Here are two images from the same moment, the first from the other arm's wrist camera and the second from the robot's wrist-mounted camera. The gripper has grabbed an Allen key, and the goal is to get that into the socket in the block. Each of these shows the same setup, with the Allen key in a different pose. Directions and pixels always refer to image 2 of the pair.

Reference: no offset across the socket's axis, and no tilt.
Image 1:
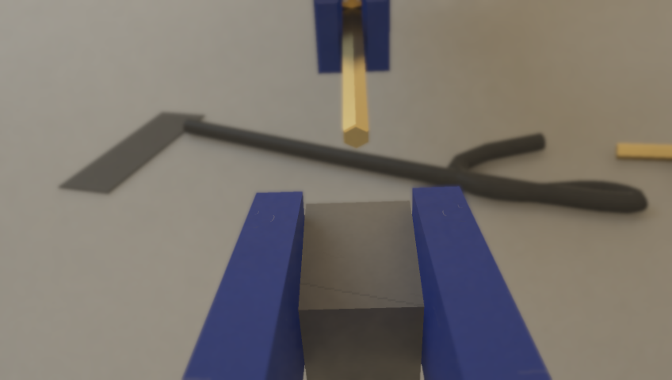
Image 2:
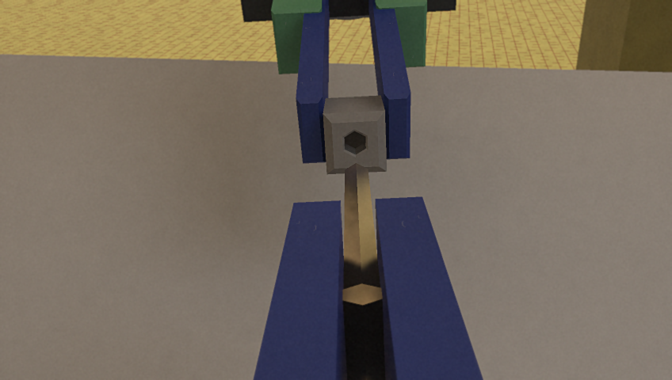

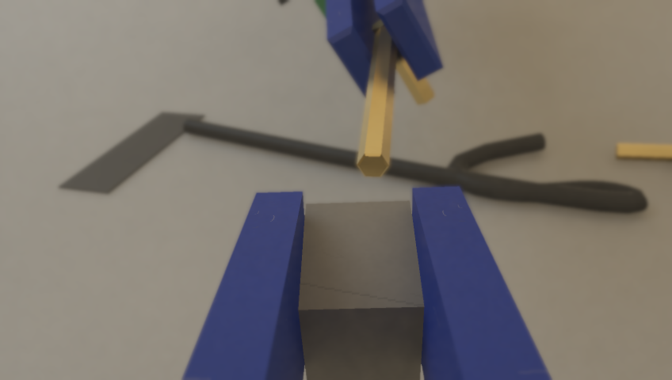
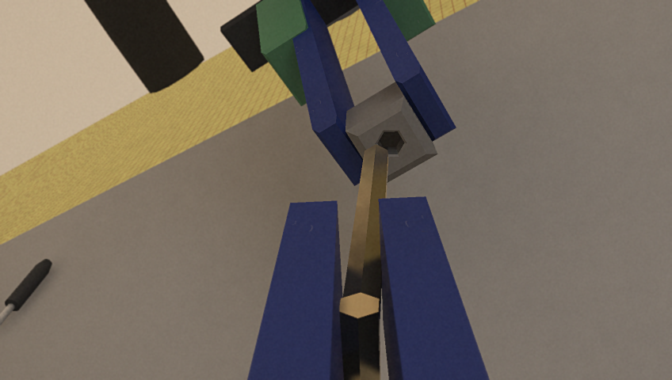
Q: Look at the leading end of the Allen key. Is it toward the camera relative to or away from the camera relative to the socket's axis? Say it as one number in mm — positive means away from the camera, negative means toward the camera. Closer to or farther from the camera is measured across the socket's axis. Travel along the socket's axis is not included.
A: -1.6
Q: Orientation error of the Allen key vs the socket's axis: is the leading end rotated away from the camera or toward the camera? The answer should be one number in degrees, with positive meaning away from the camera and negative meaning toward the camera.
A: -4
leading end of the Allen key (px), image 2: (376, 156)
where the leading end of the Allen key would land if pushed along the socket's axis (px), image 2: (374, 139)
